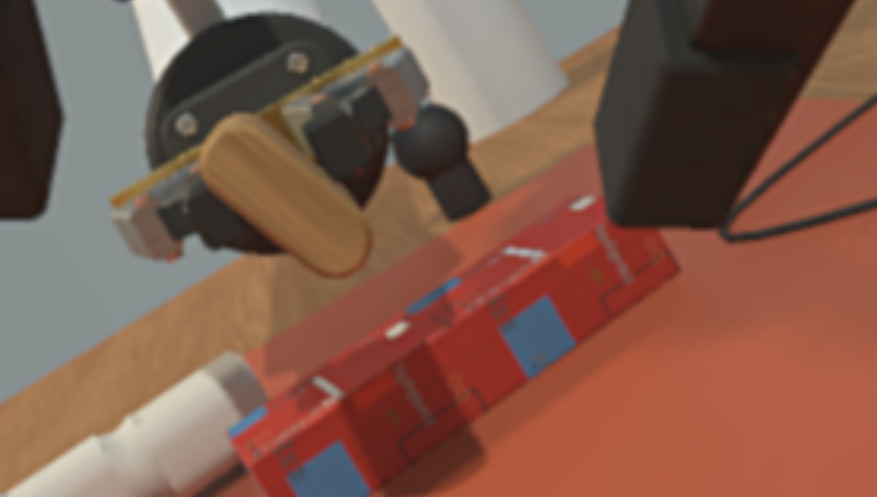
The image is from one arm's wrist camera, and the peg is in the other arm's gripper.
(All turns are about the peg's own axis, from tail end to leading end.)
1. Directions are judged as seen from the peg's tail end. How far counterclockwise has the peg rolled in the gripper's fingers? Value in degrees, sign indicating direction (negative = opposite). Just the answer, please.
-20.7
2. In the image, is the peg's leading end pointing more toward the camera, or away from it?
toward
